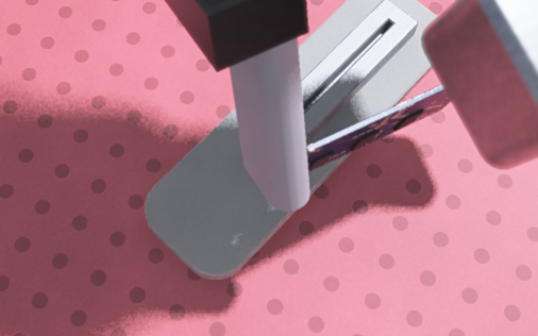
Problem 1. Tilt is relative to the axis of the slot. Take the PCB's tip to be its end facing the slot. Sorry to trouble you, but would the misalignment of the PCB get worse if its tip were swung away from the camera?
Yes

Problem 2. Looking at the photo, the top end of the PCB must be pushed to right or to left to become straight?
left

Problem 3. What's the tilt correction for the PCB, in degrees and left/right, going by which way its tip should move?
10° right

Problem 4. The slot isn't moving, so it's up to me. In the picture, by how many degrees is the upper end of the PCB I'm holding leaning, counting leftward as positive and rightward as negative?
-10°

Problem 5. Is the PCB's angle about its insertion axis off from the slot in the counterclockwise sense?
No.

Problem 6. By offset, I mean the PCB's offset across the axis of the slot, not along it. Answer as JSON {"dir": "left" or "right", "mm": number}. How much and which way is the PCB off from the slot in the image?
{"dir": "right", "mm": 12.6}

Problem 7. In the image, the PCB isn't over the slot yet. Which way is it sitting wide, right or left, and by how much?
Right, 12.6 mm

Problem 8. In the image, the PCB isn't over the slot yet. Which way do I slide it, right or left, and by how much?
Left, 12.6 mm

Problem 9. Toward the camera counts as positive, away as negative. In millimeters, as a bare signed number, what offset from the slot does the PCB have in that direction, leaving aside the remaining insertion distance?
22.9
